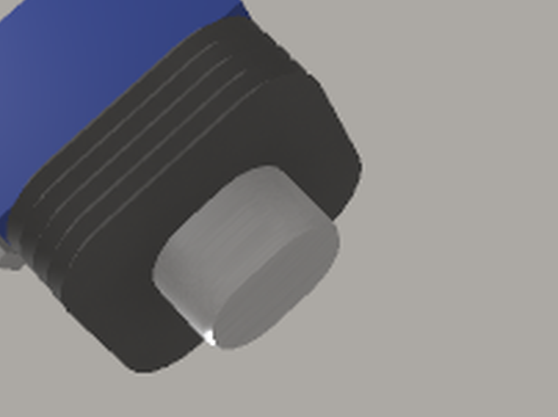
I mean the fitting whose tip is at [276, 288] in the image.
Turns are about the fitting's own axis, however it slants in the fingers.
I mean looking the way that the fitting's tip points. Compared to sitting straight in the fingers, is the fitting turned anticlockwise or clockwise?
Anticlockwise
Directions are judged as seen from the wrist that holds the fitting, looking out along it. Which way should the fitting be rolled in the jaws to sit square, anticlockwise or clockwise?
Clockwise
